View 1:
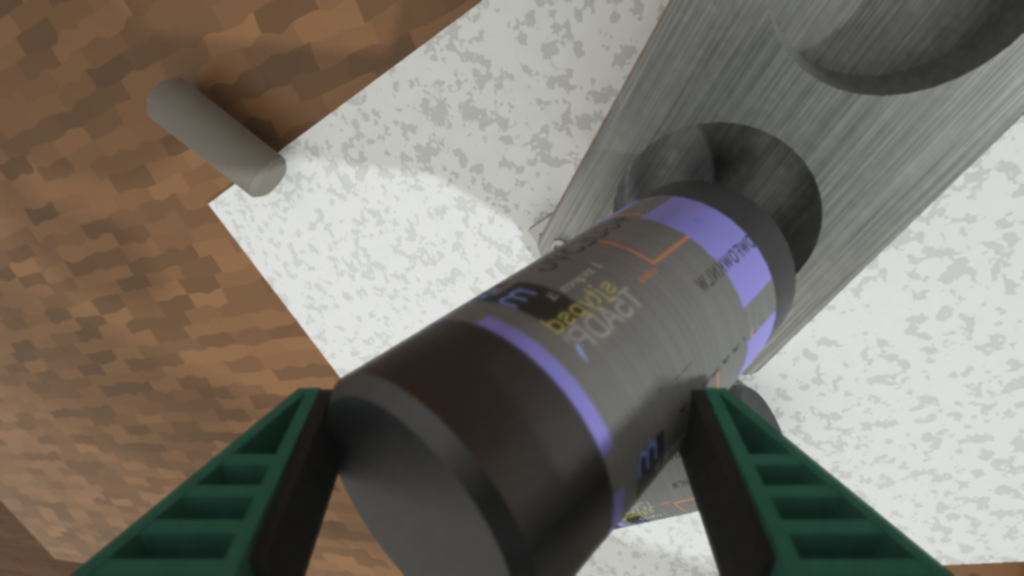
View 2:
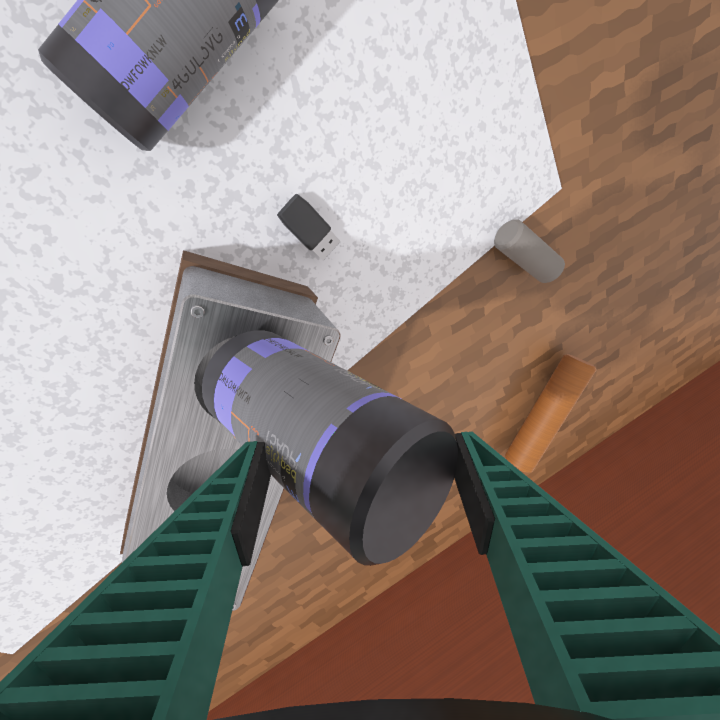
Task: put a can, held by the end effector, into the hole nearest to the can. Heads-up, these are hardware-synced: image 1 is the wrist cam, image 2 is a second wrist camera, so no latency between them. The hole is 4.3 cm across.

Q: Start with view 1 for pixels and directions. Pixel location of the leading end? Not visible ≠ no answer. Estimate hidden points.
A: (703, 265)

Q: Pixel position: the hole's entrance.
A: (710, 221)

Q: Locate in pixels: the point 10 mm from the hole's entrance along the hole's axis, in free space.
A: (706, 241)

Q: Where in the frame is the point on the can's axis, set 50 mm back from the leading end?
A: (561, 387)

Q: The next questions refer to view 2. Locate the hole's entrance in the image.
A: (251, 382)

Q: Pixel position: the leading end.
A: (250, 377)

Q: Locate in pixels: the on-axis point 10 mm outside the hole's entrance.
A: (255, 394)

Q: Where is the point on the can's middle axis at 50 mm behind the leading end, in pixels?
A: (333, 437)

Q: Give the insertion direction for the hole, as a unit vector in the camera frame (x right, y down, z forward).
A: [-0.37, -0.43, 0.82]

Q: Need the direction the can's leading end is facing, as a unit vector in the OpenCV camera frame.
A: [-0.68, -0.32, 0.66]

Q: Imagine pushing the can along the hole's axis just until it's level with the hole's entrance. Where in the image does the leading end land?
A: (248, 368)

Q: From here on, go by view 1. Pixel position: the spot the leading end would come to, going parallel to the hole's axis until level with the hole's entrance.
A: (707, 249)

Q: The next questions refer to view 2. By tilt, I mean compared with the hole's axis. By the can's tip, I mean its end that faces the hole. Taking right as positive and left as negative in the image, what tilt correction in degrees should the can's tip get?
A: 20.6°

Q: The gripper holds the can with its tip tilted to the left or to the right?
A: The tip is tilted to the left.

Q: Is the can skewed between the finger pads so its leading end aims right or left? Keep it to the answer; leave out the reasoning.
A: Left

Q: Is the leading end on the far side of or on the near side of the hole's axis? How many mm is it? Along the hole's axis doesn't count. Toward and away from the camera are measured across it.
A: Near side, 6.7 mm

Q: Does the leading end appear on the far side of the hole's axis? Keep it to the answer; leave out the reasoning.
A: No
